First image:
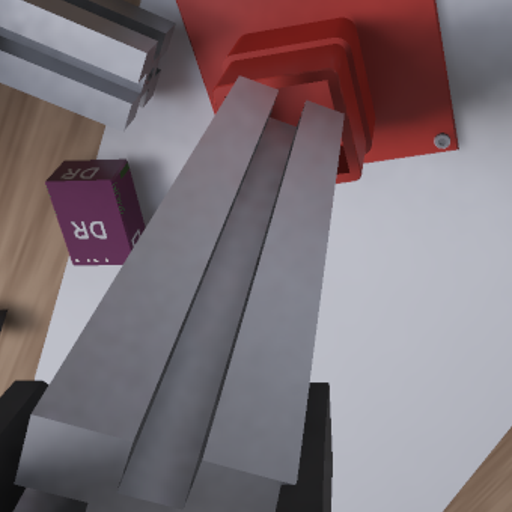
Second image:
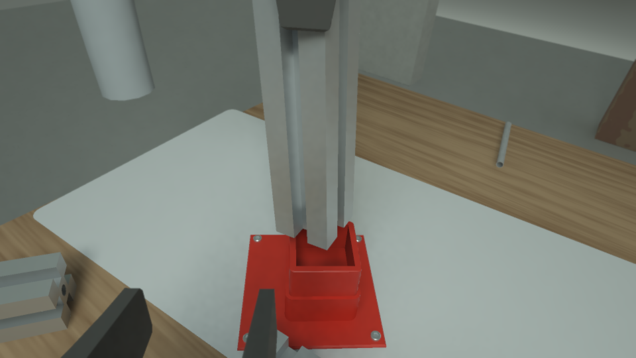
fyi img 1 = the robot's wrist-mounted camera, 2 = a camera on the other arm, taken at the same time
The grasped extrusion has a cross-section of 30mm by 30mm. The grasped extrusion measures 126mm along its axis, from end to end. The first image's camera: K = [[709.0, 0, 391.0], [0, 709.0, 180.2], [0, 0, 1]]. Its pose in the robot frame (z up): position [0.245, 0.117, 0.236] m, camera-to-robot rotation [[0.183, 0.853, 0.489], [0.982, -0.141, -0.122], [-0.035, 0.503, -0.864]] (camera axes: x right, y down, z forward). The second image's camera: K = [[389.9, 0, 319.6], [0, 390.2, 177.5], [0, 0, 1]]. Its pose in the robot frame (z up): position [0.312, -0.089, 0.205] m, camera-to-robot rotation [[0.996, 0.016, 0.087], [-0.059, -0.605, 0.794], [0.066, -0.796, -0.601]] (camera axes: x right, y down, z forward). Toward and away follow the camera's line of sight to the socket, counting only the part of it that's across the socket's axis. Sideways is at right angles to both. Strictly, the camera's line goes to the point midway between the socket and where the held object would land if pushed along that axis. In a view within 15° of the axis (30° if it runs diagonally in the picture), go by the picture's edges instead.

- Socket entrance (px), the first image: (288, 135)
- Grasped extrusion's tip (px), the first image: (275, 142)
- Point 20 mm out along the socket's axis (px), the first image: (277, 167)
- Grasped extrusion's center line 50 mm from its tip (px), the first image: (245, 229)
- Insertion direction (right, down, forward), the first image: [0.04, -0.50, 0.86]
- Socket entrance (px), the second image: (323, 244)
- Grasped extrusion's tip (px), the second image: (315, 223)
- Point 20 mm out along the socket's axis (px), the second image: (326, 217)
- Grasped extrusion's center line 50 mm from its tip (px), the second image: (312, 140)
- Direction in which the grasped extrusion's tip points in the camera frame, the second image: [0.02, 0.83, 0.55]
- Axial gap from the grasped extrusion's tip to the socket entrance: 15.7 mm
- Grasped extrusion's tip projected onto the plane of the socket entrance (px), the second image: (313, 243)
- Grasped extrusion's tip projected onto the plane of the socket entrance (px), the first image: (285, 118)

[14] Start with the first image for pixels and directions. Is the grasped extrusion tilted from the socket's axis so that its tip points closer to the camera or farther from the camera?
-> Farther

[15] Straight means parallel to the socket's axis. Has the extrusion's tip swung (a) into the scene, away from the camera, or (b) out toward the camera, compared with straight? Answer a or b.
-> a

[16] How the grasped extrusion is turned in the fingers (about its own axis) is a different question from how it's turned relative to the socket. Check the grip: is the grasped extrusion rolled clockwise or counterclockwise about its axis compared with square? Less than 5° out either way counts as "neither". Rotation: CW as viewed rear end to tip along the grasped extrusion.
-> Clockwise

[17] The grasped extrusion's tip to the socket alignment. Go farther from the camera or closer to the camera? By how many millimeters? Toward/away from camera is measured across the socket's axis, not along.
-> Farther, 5.0 mm

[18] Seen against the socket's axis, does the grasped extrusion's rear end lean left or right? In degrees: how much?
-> Right, 1°

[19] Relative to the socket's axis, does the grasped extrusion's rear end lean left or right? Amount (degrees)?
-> Right, 1°

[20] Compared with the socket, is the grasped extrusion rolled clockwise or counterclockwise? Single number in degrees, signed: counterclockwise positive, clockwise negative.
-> -32

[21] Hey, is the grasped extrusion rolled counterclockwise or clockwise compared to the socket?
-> Clockwise

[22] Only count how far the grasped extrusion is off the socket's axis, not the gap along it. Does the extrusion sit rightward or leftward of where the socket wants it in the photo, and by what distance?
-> Leftward, 2.8 mm

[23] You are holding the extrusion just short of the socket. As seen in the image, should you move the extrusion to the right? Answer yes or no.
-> Yes
